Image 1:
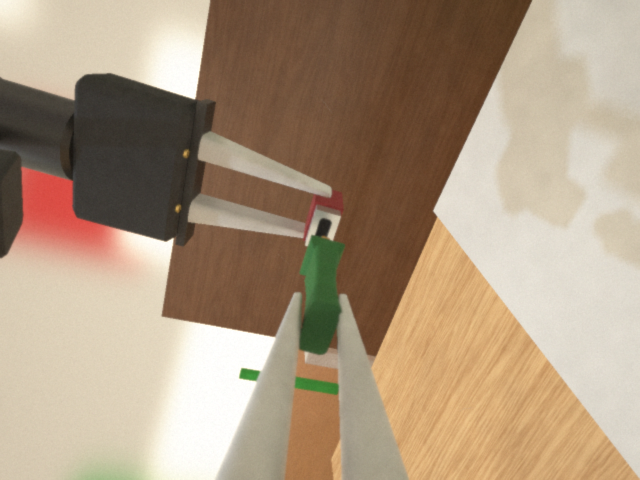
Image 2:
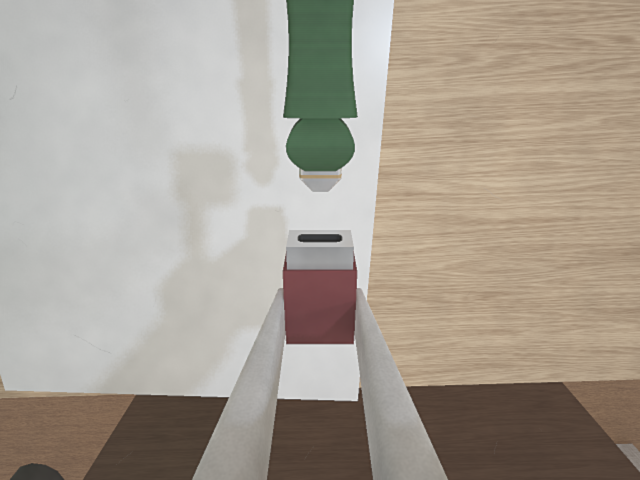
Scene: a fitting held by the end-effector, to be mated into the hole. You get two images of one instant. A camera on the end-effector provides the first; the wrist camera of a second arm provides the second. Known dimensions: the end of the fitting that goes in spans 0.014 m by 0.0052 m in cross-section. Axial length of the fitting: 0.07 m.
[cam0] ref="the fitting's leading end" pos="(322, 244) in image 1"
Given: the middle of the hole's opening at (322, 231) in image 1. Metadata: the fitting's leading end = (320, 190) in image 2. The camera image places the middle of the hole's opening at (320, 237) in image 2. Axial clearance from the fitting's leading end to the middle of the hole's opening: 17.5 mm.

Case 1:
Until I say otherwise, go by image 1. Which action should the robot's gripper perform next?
It's lined up and straight, so slide it straight in.
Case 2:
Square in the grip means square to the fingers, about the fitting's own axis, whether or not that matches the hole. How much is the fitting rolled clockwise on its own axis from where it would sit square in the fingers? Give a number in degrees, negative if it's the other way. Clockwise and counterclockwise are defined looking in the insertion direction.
15
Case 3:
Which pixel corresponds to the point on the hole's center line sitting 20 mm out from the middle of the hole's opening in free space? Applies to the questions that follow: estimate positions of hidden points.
(322, 246)
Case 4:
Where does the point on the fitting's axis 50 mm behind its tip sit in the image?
(320, 297)
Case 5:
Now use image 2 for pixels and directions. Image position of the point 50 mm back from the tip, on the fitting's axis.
(320, 21)
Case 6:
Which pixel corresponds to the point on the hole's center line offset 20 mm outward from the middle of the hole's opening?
(320, 183)
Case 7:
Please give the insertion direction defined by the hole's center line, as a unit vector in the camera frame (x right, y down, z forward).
[0.00, 0.91, 0.42]
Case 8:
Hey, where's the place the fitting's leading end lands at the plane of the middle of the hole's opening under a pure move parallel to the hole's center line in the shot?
(320, 237)
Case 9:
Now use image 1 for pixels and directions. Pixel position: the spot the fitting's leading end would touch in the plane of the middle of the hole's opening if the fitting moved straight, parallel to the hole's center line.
(323, 231)
